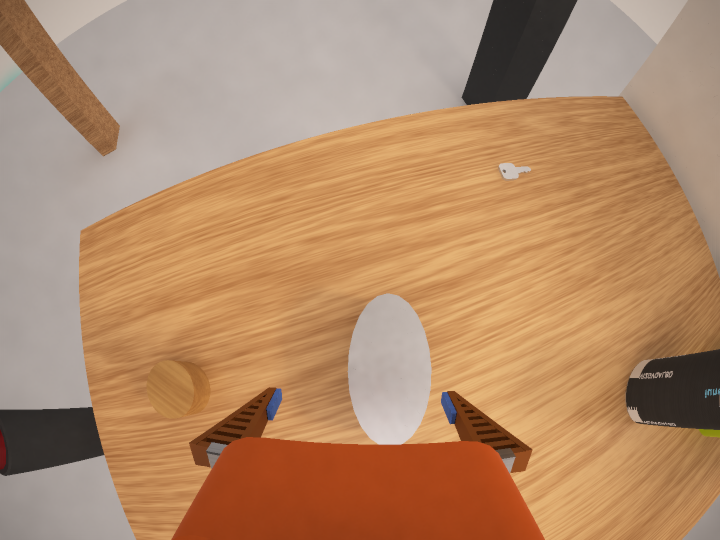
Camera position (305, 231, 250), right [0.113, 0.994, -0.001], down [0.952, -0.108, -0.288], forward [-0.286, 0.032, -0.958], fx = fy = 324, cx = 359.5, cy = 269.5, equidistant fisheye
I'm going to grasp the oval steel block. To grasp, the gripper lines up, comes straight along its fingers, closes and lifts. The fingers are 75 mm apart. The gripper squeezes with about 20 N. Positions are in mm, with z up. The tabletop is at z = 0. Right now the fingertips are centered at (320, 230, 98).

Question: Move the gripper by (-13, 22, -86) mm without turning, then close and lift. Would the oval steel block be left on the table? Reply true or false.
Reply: false
